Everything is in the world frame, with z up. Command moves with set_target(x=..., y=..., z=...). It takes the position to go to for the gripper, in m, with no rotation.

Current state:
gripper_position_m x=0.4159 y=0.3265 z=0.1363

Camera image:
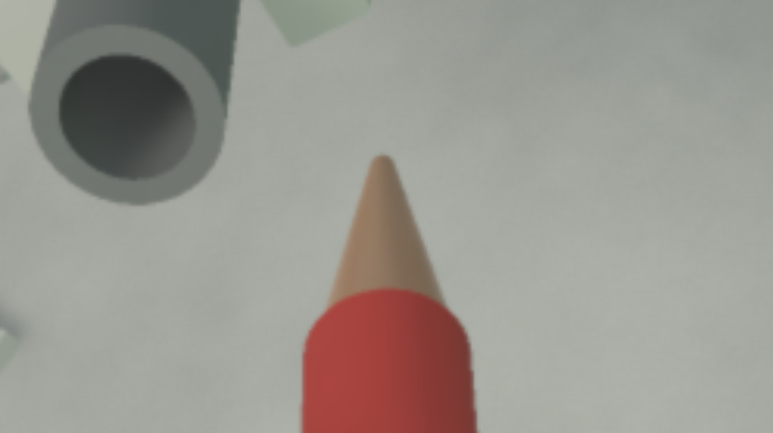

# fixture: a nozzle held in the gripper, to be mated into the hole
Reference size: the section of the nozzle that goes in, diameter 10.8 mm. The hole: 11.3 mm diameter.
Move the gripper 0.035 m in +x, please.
set_target(x=0.4509, y=0.3265, z=0.1363)
